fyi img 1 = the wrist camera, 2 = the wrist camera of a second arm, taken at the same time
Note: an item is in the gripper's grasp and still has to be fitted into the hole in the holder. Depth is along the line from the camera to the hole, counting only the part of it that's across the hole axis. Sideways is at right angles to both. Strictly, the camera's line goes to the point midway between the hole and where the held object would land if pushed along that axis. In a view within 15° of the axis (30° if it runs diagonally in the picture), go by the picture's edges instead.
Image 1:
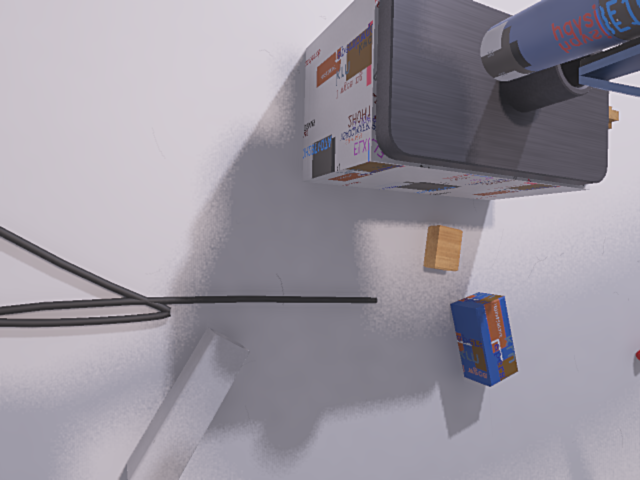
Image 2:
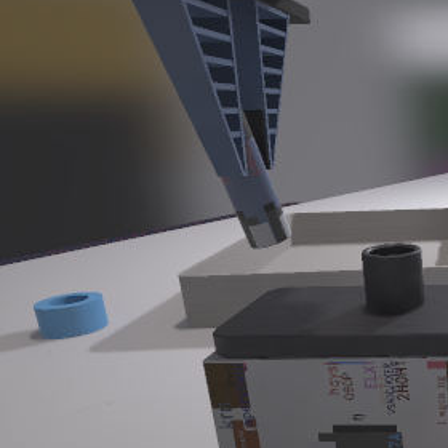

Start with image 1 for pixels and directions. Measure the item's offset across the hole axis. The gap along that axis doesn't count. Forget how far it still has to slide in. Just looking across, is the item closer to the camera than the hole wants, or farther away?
closer

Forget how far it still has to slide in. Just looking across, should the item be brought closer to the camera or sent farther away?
farther away

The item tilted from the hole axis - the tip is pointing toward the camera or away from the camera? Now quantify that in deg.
away, 14 deg

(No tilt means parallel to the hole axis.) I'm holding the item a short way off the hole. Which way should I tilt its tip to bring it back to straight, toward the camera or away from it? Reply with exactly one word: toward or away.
toward

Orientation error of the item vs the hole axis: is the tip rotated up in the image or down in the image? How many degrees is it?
up, 2 deg

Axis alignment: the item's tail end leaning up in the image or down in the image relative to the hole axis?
down
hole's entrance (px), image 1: [577, 60]
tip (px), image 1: [503, 52]
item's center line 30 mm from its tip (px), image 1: [608, 7]
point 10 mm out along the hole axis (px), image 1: [611, 47]
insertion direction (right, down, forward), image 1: [-0.44, 0.00, 0.90]
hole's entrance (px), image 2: [391, 249]
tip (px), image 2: [271, 240]
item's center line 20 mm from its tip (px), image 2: [248, 185]
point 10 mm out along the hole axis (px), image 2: [389, 222]
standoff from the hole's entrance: 6 mm
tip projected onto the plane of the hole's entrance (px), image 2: [274, 257]
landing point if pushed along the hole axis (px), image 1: [485, 61]

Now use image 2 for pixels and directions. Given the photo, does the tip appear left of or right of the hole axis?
left

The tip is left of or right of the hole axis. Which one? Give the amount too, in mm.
left, 40 mm
